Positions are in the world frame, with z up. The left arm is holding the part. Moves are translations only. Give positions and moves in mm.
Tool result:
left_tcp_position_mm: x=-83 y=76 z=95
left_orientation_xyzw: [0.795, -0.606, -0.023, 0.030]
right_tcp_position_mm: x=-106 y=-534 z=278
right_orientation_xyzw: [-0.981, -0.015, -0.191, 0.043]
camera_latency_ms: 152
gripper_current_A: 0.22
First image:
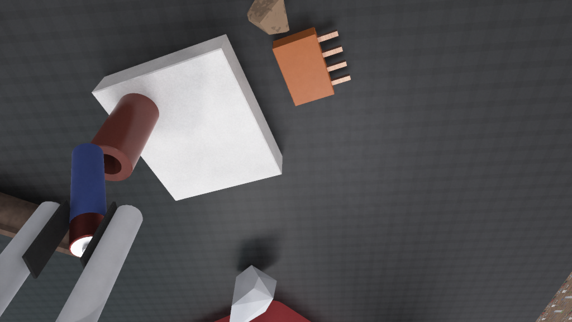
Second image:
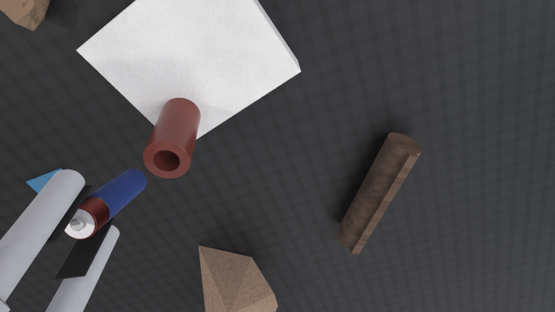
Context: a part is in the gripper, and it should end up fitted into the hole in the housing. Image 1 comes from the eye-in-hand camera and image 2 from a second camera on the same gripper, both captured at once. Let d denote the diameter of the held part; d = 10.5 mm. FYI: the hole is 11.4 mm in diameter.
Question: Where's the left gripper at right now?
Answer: x=-83 y=76 z=95
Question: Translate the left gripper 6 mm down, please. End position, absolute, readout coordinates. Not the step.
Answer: x=-83 y=76 z=89
